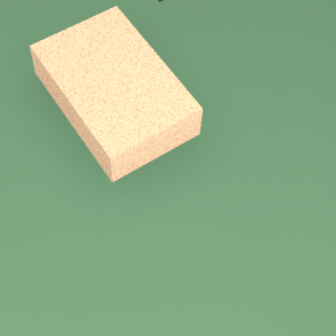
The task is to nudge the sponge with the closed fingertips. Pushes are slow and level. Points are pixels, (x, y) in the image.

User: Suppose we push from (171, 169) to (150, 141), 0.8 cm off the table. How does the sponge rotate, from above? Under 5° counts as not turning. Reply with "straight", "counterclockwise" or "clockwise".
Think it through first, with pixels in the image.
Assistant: In the image, it goes mostly up.
The center of mass is at (114, 89). Projected to the push's height, it's at (114, 95).
The push's line passes through the center of mass.
Pushing up, through the center of mass, slides it with almost no turn.
Answer: straight
